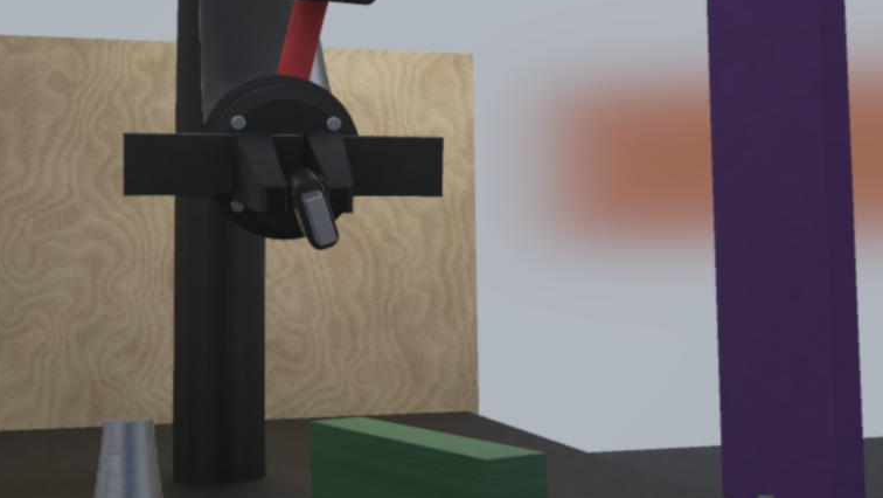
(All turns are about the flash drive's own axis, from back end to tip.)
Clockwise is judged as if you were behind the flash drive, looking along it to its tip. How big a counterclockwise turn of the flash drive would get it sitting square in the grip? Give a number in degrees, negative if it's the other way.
+19
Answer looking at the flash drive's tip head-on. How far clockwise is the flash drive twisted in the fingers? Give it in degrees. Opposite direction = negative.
-19
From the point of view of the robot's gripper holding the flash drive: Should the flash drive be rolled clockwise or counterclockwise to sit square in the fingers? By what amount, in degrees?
Counterclockwise, 19°
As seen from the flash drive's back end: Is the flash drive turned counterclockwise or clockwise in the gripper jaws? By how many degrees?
Clockwise, 19°
